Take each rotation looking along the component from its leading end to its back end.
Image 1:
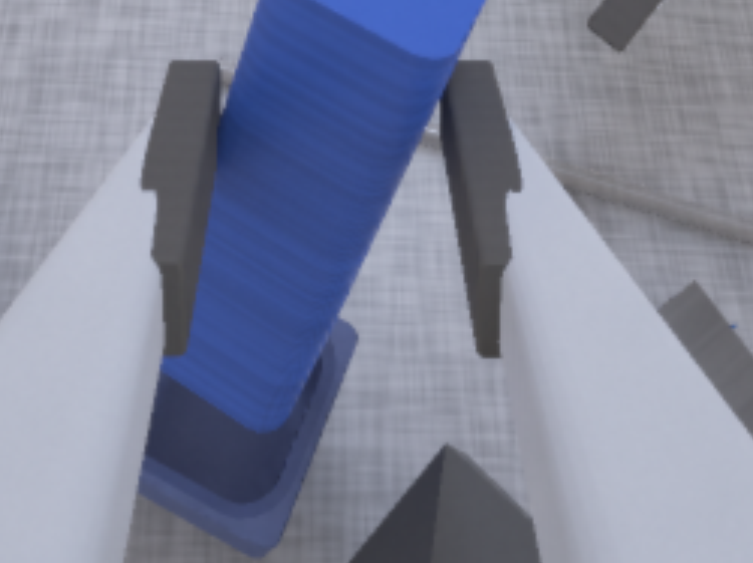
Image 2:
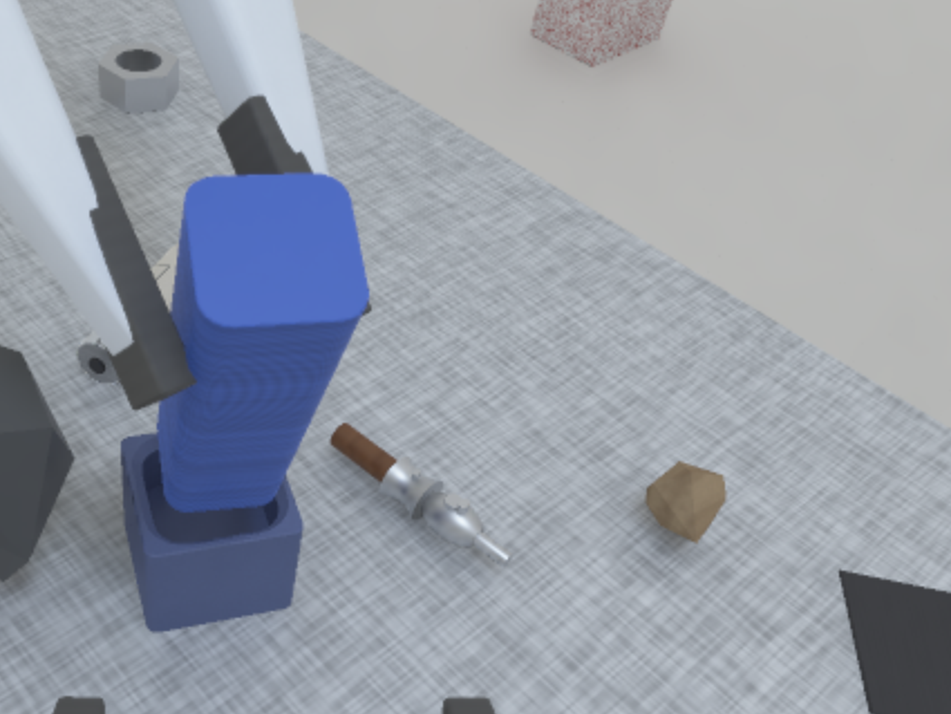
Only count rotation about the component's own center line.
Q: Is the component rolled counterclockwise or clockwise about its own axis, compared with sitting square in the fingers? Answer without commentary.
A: counterclockwise
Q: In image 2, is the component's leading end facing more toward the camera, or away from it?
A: away
